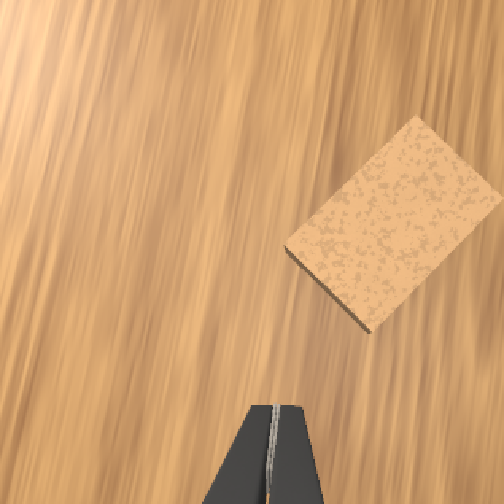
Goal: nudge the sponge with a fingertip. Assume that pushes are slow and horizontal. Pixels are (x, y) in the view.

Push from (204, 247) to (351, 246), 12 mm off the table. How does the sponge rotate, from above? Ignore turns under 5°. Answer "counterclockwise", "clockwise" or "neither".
counterclockwise
